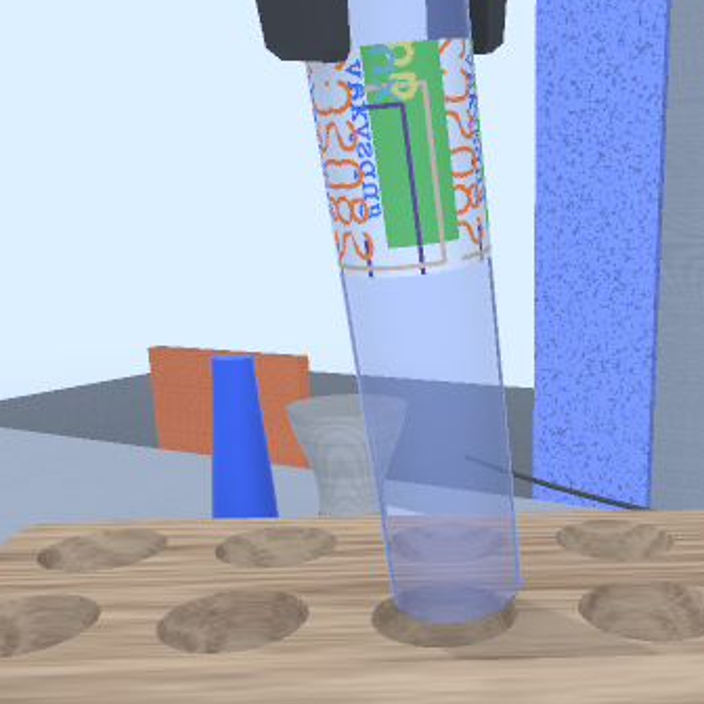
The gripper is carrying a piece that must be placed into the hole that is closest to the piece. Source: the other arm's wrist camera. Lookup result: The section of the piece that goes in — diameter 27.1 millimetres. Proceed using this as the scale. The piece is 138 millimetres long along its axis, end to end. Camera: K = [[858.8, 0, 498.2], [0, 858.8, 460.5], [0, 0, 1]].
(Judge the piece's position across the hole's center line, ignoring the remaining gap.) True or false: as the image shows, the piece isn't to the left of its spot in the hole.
True

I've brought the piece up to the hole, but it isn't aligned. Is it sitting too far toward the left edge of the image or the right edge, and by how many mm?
The right edge, 3 mm

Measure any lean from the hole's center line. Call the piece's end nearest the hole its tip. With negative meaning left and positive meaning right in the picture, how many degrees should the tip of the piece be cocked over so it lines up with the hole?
-5°

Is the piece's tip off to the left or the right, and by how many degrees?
The right, 5°

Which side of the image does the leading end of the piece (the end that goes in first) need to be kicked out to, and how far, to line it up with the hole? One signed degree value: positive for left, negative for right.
5°

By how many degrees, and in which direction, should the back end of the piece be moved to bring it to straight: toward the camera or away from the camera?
9°, away from the camera
